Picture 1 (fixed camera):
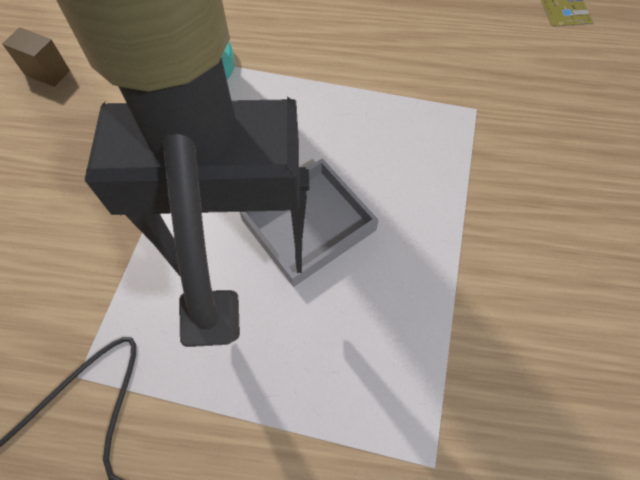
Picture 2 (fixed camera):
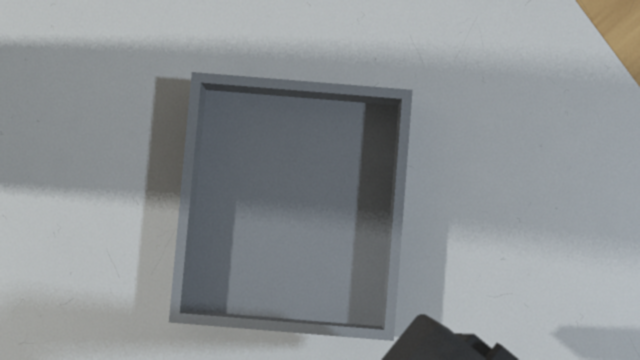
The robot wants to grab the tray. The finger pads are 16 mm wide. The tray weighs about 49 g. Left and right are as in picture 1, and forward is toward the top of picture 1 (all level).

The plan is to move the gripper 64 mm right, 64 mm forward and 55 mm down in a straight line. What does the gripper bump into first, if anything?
The tray
